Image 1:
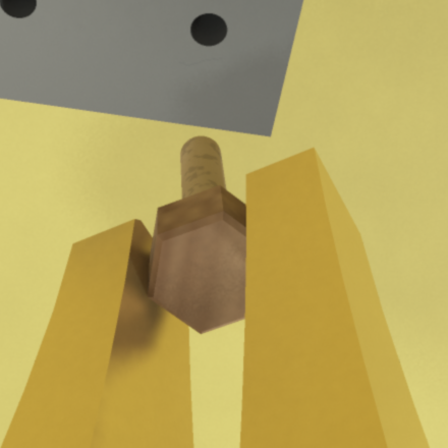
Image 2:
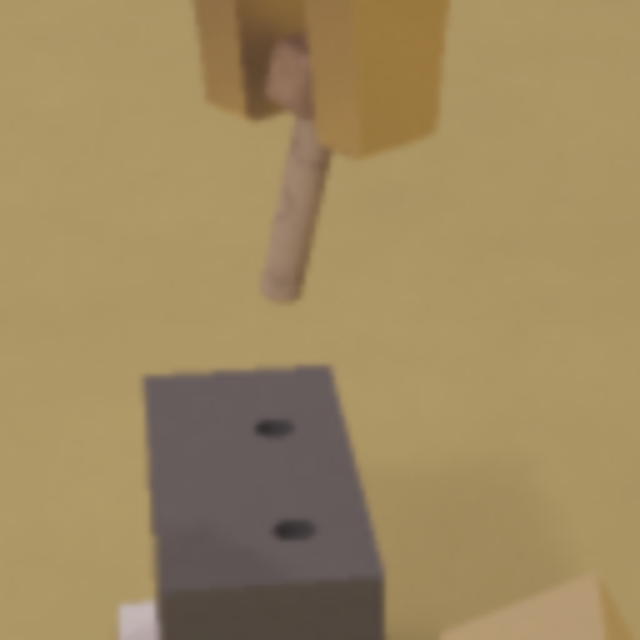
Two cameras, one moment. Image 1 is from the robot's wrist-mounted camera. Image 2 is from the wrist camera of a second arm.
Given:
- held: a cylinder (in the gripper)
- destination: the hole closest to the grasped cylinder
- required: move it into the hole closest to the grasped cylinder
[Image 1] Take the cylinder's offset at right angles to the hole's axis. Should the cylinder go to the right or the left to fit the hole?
It should go to the right.
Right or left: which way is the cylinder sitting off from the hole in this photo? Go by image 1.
left
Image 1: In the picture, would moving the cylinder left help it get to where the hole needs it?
No
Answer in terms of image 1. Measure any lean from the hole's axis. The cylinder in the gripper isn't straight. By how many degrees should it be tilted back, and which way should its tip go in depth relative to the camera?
12°, tip toward the camera
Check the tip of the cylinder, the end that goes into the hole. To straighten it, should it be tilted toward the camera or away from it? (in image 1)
Toward the camera
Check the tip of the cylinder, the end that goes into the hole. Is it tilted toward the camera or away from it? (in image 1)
Away from it
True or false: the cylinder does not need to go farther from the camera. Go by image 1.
True
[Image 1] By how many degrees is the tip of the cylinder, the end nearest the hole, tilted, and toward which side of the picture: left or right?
2° to the left
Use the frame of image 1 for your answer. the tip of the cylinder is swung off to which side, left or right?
left
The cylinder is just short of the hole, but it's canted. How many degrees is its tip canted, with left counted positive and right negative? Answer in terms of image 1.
+2°
